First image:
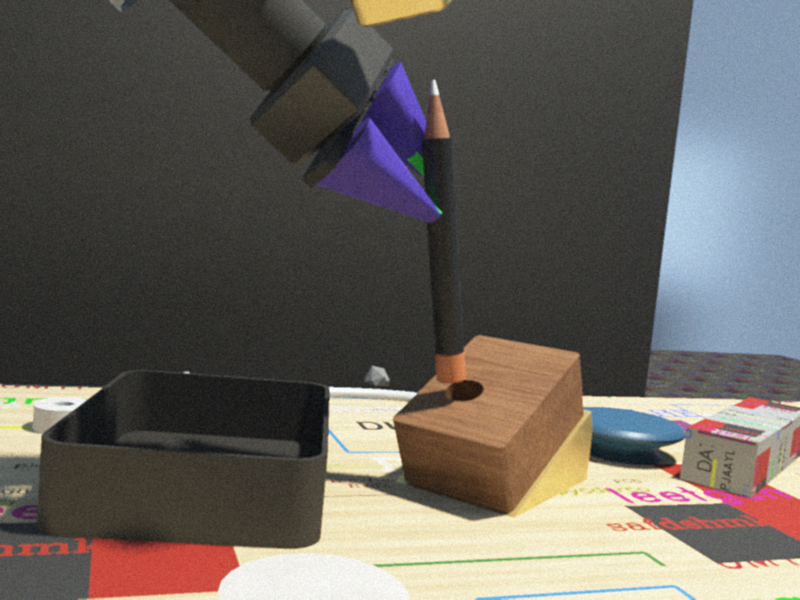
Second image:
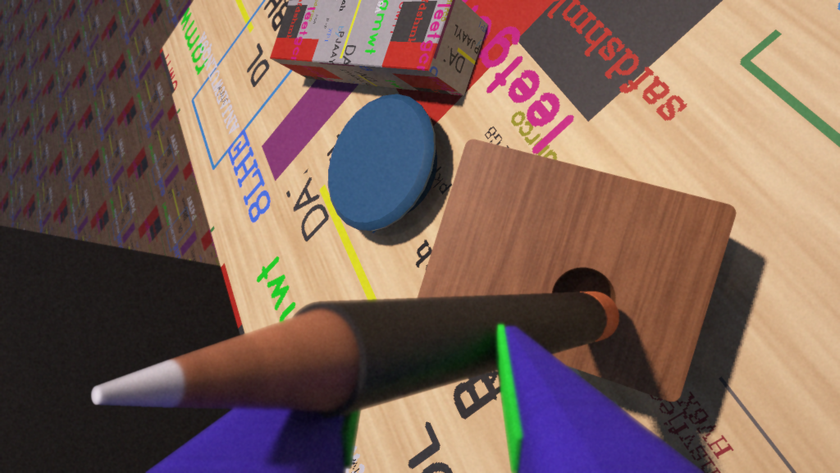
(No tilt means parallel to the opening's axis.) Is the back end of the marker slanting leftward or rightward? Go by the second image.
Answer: It slants leftward.
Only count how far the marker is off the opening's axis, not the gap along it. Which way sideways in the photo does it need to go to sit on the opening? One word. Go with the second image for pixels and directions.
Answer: left
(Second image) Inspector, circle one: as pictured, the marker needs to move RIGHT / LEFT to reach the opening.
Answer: Left
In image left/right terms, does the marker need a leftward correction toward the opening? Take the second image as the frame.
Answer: Yes
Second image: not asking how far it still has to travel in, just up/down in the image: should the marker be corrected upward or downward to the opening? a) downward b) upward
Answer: b
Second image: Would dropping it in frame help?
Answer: No
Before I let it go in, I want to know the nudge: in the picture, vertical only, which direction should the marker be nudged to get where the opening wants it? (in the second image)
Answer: Up
